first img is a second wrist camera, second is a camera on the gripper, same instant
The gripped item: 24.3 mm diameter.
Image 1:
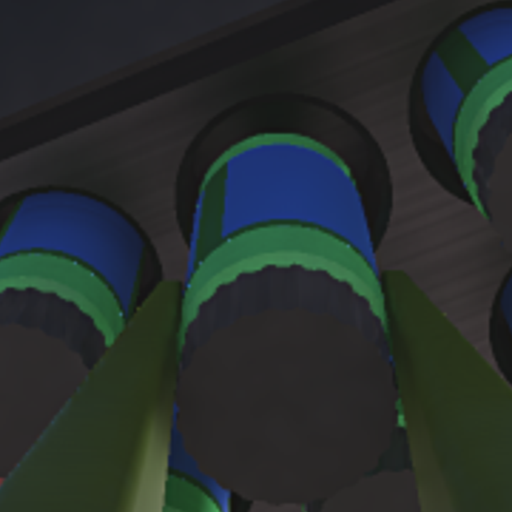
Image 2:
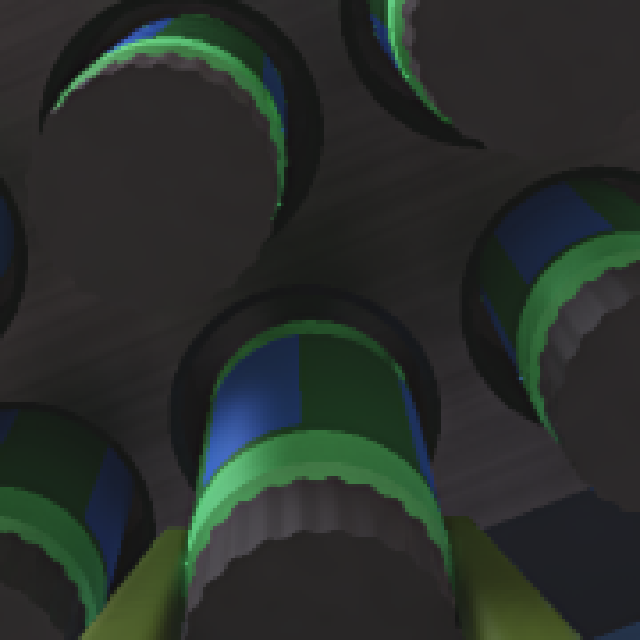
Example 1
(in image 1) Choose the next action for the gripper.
It's lined up and straight, so push it straight in.
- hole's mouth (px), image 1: x=283, y=199
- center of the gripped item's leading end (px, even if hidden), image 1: x=278, y=207
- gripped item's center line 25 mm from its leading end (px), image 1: x=281, y=268
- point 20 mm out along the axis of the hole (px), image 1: x=286, y=245
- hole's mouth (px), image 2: x=304, y=418
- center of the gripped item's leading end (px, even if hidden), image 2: x=311, y=414
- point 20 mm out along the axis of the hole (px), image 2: x=306, y=475
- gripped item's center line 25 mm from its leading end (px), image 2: x=314, y=488
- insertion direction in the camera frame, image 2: [0.04, -0.29, 0.96]
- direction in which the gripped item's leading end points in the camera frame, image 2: [0.04, -0.29, 0.96]
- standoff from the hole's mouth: 1.4 mm
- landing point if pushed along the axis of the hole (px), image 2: x=311, y=411
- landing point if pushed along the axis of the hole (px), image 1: x=278, y=204

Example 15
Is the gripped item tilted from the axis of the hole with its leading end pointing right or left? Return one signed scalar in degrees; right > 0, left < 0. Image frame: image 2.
0.0
